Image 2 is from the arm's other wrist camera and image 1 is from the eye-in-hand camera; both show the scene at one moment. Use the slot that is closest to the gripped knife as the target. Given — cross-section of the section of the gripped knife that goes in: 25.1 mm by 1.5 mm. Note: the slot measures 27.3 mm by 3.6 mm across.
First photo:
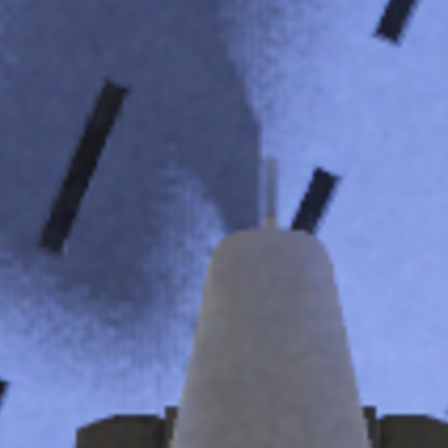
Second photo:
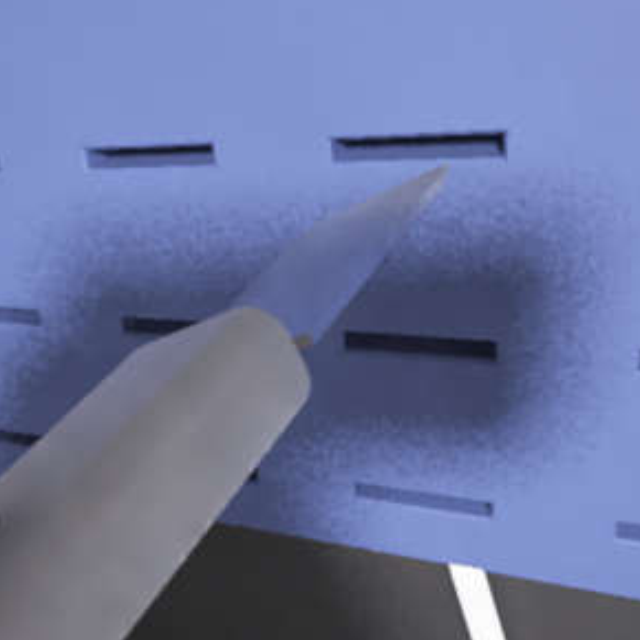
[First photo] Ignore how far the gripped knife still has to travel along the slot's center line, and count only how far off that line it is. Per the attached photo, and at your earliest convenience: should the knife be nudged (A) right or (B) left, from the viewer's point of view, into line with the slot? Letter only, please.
A
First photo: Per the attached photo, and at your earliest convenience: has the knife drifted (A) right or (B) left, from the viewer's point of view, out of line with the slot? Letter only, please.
B
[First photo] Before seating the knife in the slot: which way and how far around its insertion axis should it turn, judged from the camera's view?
clockwise 23°
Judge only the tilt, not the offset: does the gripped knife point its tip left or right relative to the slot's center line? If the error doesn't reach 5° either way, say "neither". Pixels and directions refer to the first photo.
neither
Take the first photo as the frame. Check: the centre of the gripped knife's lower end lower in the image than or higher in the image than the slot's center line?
higher
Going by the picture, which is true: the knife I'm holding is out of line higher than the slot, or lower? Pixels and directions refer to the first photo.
higher
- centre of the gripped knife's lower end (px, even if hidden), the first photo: (270, 234)
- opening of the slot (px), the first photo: (291, 253)
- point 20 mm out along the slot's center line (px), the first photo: (295, 283)
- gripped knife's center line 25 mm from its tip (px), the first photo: (270, 269)
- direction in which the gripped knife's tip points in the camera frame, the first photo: [0.00, -0.16, 0.99]
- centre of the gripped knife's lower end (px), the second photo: (384, 193)
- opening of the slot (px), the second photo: (412, 149)
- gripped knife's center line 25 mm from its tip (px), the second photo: (324, 258)
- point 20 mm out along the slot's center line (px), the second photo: (368, 194)
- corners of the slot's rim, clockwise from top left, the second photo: (329, 141), (503, 134), (502, 159), (330, 163)
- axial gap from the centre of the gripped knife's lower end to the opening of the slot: 6.2 mm
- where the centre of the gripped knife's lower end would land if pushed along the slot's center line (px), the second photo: (396, 180)
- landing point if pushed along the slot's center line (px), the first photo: (270, 226)
